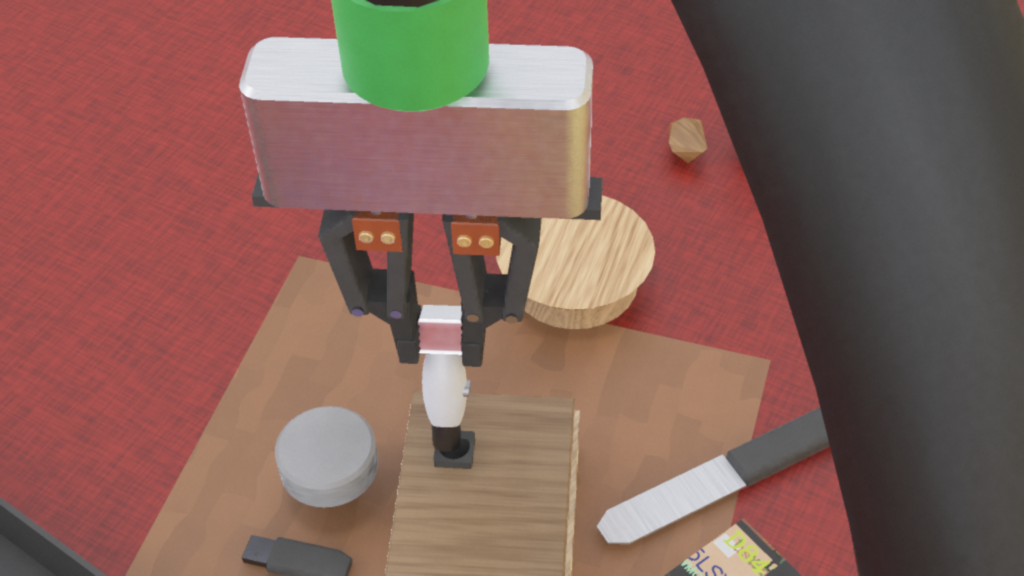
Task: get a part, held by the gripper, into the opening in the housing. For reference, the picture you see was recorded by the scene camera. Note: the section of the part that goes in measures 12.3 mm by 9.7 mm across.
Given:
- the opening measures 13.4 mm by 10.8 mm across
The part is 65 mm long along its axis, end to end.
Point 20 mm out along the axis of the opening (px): (451, 418)
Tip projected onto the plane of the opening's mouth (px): (447, 445)
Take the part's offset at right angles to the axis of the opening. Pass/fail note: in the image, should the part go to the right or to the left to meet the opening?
To the right
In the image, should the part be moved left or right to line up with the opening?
Right
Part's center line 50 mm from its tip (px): (442, 343)
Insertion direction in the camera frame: [0.02, 0.65, 0.76]
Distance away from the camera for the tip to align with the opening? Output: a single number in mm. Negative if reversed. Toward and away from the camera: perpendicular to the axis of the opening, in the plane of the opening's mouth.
-1
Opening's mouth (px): (454, 446)
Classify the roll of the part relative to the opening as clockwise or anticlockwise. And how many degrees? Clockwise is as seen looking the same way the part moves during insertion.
0.0 deg
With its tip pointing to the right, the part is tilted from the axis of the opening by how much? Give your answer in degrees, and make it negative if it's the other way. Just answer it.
-2.8
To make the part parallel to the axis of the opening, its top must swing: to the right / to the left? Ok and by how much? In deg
Left, 2.8 deg
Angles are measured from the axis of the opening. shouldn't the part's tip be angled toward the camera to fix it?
no
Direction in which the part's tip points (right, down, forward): [0.01, 0.87, 0.49]
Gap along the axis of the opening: 1 mm
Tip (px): (446, 443)
